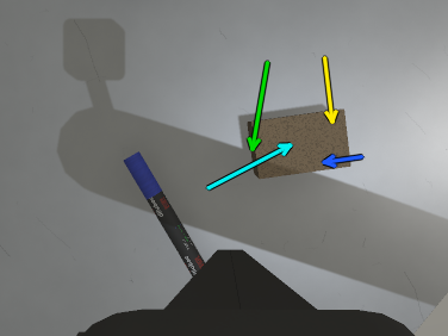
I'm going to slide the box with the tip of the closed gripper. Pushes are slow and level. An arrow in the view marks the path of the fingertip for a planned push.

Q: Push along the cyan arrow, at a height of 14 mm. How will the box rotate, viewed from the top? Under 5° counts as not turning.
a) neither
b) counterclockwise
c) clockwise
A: a

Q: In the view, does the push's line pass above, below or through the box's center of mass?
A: Through it

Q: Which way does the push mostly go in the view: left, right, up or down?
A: right

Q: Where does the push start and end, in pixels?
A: From (208, 187) to (290, 145)
